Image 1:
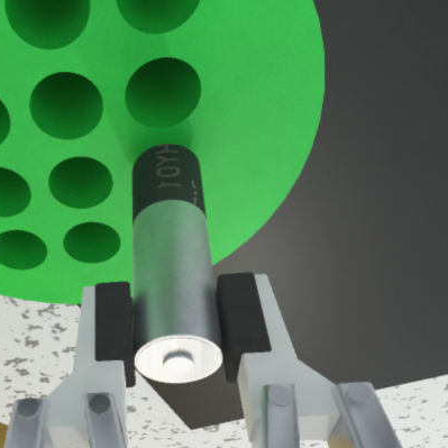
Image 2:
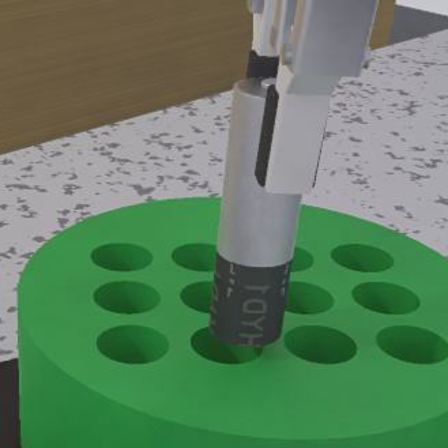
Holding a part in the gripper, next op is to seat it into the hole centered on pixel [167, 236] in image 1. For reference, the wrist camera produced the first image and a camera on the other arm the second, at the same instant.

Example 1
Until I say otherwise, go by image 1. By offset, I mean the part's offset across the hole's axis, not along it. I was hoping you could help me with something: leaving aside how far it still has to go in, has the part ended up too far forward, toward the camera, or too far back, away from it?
forward

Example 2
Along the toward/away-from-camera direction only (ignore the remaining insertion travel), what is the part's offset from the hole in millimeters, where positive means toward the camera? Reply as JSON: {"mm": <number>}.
{"mm": 32.4}

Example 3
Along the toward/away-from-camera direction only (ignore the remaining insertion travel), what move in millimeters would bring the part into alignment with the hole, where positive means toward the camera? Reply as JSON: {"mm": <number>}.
{"mm": -32.4}

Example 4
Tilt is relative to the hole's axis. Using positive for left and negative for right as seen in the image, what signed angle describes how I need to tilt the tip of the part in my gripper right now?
2°
